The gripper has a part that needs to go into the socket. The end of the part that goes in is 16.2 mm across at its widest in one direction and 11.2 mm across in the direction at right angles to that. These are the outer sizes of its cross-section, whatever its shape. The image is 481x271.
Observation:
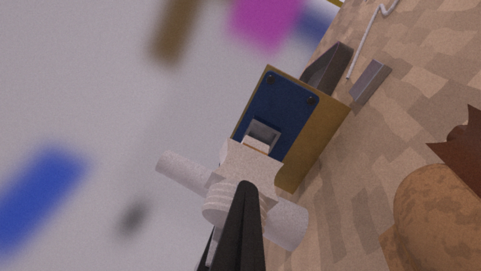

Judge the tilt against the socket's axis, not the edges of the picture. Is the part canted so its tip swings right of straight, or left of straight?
Right
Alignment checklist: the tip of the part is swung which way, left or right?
right
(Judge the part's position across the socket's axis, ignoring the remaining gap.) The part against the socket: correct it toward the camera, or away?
away
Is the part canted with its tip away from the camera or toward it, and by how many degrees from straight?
Tip toward the camera, 24°
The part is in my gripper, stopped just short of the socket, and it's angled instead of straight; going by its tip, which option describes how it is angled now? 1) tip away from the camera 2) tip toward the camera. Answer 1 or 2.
2
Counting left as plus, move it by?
-3.6 mm
